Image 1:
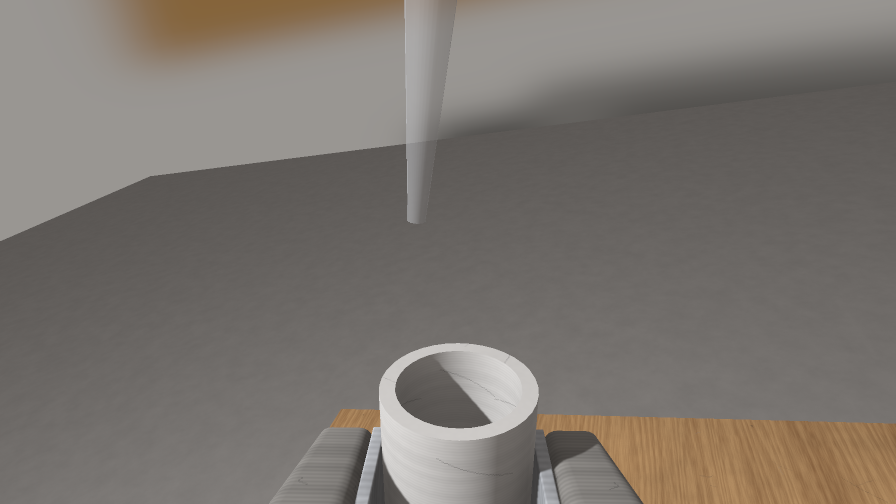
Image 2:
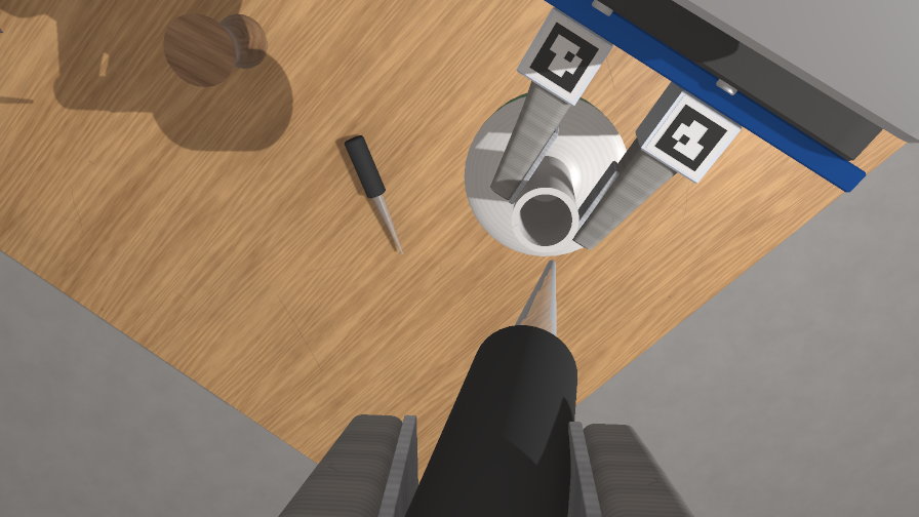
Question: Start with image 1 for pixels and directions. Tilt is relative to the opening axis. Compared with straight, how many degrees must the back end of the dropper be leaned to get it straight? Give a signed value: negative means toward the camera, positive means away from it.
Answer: -2°
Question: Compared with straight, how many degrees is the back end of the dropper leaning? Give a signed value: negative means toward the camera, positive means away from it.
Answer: +2°
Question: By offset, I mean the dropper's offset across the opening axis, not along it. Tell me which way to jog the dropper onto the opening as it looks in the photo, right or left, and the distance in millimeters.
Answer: Right, 4.5 millimeters
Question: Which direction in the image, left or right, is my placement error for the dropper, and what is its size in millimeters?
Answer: Left, 4.5 mm
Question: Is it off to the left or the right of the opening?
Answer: left
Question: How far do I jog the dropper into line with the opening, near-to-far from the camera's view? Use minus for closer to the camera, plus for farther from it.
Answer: -4.2 mm
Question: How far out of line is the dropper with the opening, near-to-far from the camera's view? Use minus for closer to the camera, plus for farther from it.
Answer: +4.2 mm
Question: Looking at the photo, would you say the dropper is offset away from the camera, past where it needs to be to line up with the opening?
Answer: Yes
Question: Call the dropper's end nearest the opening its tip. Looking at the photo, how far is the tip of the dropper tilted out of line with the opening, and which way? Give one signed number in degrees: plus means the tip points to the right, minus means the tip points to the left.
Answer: -5°
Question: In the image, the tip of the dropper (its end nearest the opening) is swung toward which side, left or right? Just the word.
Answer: left
